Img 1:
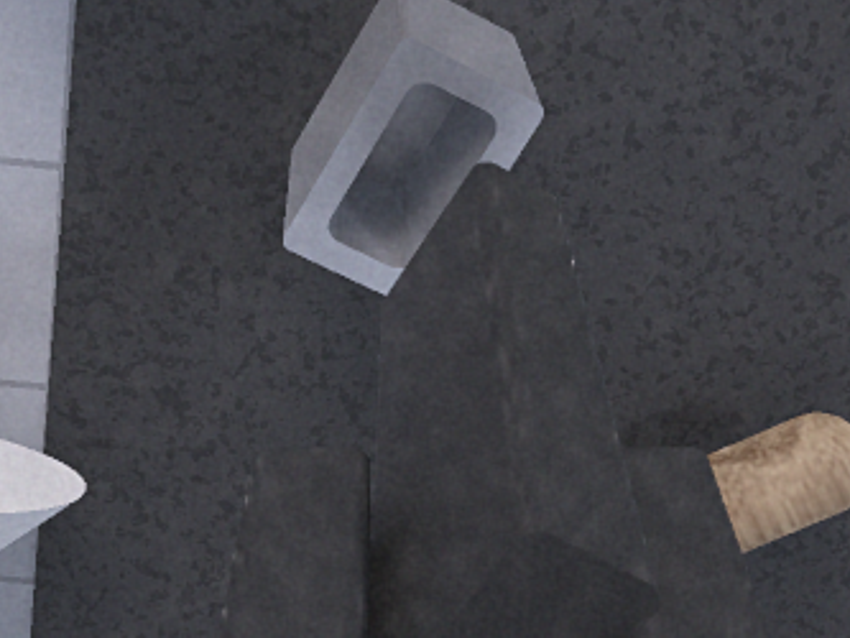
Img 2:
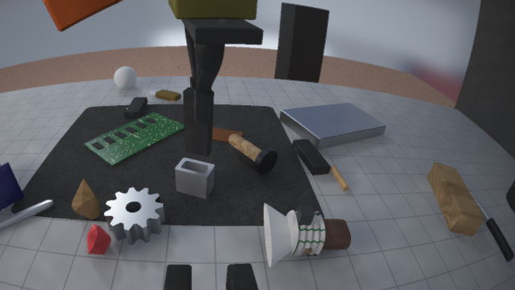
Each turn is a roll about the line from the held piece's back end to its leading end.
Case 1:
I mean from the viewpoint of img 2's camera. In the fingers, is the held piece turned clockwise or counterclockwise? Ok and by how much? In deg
31° clockwise

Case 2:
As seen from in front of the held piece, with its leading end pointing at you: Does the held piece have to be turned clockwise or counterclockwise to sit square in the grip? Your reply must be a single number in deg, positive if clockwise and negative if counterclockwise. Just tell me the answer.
31
